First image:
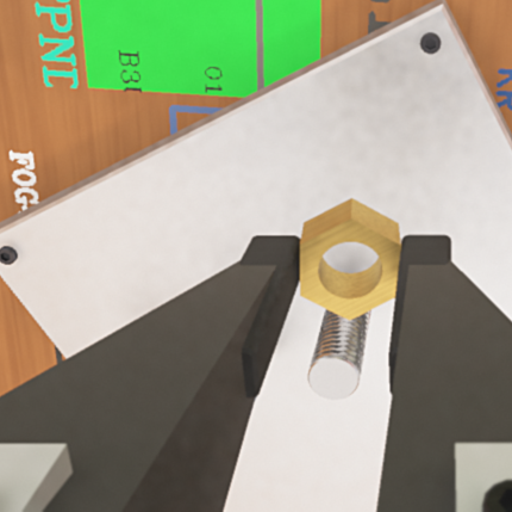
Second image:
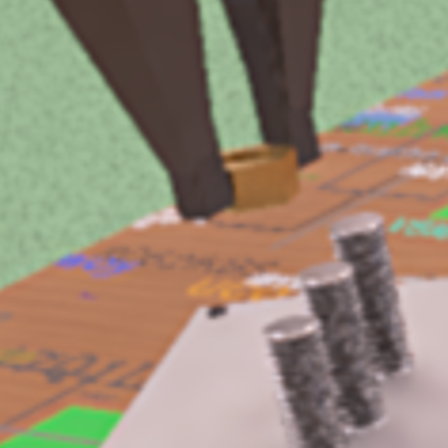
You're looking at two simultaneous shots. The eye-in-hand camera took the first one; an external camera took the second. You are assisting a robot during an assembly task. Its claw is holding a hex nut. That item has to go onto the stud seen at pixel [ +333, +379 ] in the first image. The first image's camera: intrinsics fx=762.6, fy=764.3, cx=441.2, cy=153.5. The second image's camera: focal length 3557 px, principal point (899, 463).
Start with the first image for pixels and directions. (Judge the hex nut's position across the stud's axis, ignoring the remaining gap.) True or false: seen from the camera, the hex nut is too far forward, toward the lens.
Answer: True

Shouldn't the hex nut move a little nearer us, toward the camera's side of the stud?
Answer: No

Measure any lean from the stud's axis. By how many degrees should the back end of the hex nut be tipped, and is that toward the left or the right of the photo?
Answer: 6°, toward the left.

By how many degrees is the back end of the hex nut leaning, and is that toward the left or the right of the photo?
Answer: 6°, toward the right.
